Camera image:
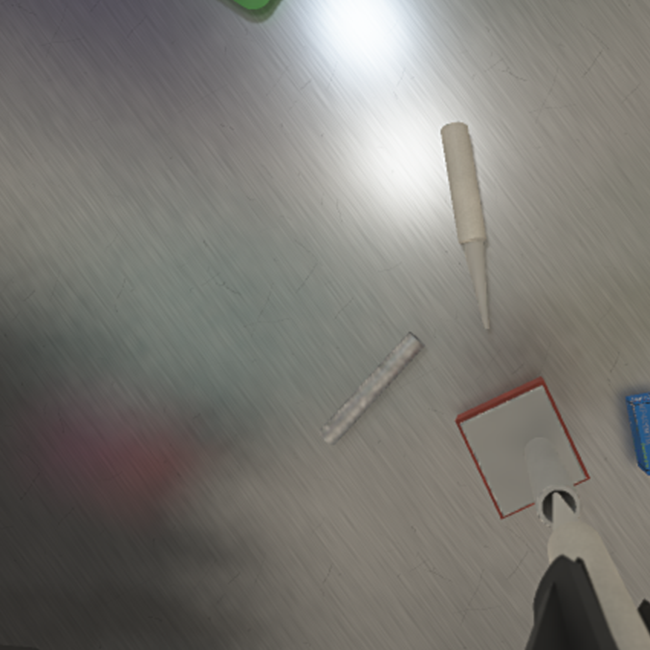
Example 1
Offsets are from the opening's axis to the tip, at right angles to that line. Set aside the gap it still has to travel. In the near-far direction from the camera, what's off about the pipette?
It's too near the camera.
